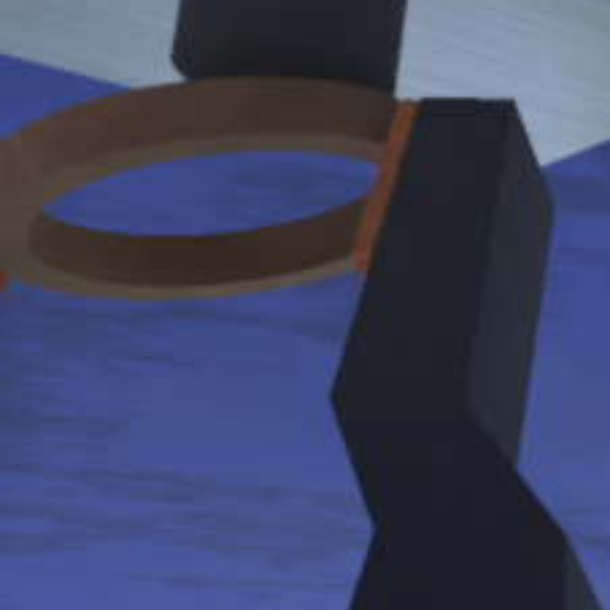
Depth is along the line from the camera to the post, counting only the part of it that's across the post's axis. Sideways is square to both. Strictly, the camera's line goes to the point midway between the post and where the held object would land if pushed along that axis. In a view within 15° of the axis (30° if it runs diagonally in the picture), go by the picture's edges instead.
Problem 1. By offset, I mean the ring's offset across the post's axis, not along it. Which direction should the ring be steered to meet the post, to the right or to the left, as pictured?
It should be steered to the right.

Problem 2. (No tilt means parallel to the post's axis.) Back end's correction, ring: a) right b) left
b

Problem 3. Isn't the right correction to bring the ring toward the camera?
Yes

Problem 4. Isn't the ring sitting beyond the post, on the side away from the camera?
Yes
